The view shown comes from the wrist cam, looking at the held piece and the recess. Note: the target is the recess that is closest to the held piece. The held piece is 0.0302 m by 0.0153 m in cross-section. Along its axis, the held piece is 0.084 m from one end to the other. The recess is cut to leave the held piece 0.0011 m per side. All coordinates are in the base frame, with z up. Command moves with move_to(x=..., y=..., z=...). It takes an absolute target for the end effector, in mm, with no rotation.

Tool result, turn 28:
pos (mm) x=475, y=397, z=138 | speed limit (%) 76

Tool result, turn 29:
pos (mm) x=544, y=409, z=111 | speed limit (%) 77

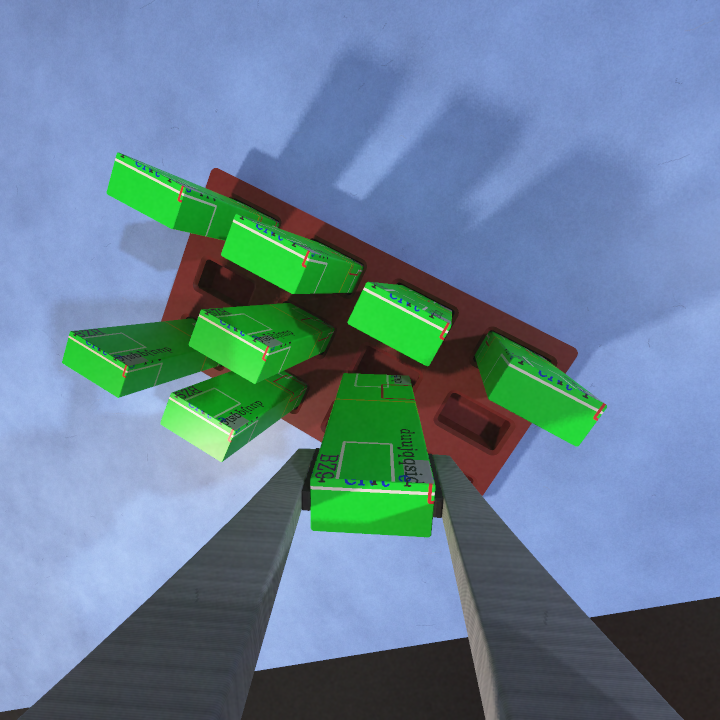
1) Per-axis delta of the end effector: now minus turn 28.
x=69, y=12, z=-27
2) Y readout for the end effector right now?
409
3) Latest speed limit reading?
77%
